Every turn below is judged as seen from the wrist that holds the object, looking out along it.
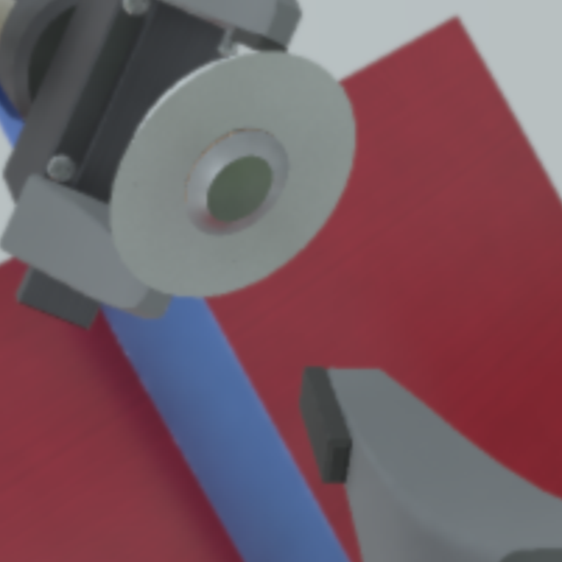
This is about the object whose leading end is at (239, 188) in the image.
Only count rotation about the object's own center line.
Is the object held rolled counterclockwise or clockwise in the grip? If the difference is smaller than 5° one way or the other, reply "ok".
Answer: Counterclockwise
